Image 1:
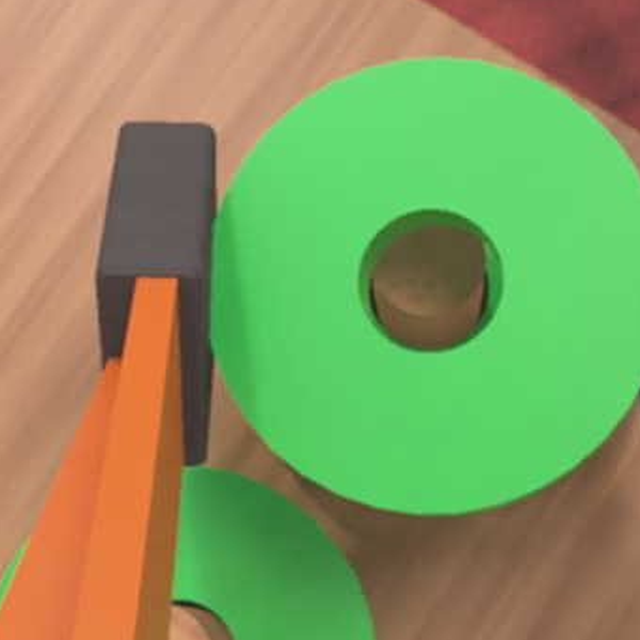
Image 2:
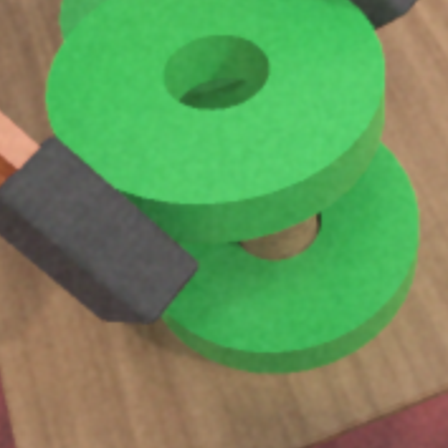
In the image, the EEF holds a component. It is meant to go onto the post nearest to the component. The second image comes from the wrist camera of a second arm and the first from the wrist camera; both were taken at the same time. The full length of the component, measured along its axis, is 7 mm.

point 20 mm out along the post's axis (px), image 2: [250, 65]
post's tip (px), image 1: [427, 259]
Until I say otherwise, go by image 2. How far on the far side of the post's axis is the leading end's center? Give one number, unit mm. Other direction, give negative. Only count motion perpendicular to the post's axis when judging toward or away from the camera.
3
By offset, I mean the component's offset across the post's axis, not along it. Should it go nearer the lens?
Yes
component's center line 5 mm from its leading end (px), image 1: [432, 285]
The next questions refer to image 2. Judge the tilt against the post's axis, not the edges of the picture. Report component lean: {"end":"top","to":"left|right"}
{"end":"top","to":"right"}
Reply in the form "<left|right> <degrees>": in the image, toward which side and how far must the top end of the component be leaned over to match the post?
left 1.7
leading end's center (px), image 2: [223, 114]
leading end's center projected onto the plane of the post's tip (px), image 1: [437, 311]
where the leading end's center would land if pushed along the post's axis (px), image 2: [231, 152]
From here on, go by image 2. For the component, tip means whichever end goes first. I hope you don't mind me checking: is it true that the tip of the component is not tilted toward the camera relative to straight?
No
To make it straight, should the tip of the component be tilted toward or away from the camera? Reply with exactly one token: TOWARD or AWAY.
AWAY
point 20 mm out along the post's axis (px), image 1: [427, 205]
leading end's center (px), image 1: [437, 293]
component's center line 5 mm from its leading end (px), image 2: [218, 85]
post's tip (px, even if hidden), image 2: [267, 165]
